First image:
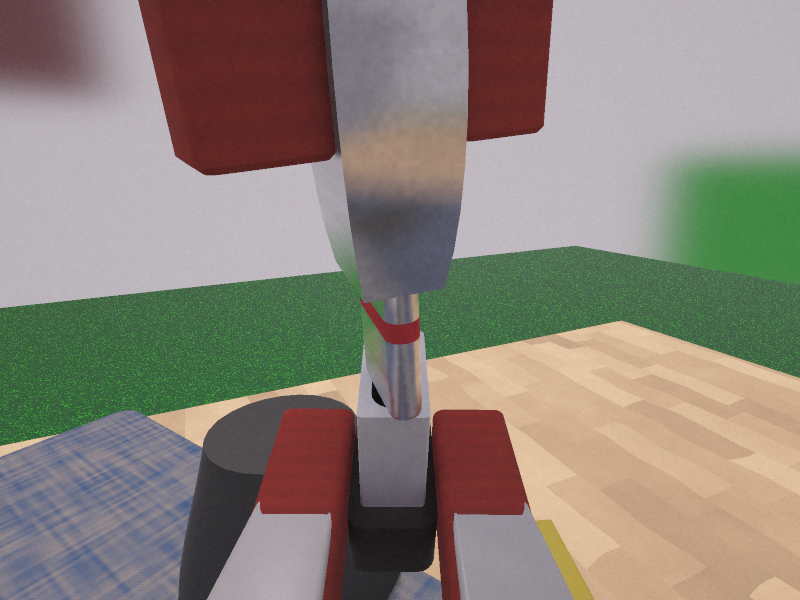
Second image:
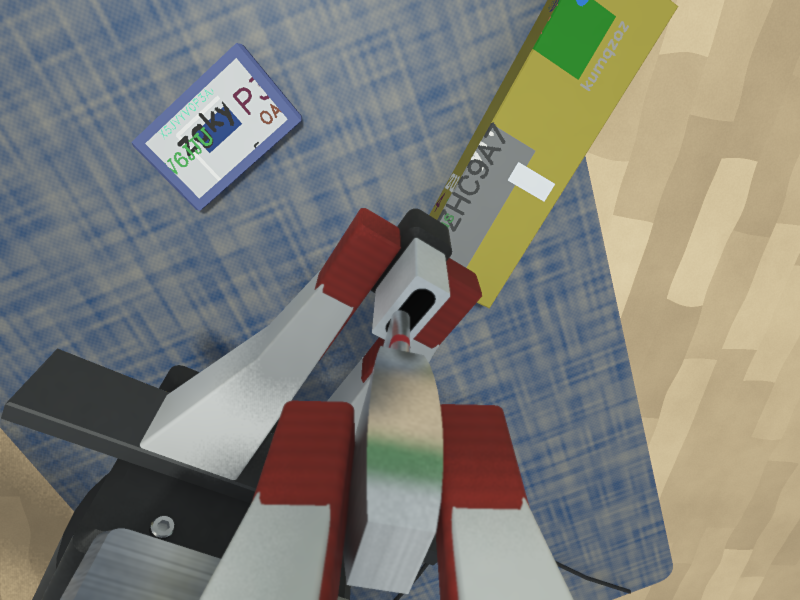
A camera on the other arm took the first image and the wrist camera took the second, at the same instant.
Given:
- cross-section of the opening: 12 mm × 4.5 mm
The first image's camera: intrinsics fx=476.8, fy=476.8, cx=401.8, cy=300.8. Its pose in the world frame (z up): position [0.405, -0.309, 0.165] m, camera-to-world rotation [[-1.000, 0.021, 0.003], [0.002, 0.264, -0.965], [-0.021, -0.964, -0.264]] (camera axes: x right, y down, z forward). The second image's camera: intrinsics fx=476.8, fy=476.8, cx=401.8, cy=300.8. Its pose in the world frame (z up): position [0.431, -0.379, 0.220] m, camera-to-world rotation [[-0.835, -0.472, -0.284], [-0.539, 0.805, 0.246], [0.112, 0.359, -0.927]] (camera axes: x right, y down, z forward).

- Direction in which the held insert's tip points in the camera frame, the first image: [0.04, 0.90, 0.42]
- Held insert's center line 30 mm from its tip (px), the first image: [370, 46]
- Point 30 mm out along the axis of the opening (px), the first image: [397, 58]
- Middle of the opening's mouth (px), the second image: [410, 314]
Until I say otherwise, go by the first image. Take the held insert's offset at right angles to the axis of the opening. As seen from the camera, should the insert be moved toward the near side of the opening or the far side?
far
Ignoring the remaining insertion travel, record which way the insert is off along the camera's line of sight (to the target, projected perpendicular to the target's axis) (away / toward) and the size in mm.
Toward, 4.5 mm
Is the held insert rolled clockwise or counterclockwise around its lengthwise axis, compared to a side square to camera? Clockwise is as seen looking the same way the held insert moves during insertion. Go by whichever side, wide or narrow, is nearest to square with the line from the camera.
Counterclockwise
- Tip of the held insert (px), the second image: [395, 334]
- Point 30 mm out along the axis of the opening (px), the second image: [411, 461]
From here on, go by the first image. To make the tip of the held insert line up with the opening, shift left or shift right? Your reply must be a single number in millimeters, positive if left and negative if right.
-0.2
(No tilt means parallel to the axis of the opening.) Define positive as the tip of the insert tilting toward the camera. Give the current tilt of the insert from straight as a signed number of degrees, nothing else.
5.8
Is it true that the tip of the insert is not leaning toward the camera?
No
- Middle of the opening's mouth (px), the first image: [394, 369]
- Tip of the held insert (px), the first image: [392, 389]
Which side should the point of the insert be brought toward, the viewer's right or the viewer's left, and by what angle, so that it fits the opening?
The viewer's left, 3.4°
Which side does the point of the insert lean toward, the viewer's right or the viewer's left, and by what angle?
The viewer's right, 3.4°
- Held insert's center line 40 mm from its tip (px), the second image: [389, 545]
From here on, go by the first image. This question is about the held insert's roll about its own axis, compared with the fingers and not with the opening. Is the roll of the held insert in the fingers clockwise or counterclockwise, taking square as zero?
Clockwise
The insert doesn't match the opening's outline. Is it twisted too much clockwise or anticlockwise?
anticlockwise
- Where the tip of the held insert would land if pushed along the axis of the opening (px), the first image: [392, 397]
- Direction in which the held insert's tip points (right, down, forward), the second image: [0.00, -0.48, 0.88]
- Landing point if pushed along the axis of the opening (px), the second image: [395, 330]
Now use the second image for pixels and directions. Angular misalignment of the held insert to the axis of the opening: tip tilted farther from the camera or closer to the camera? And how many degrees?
Farther, 6.7 degrees
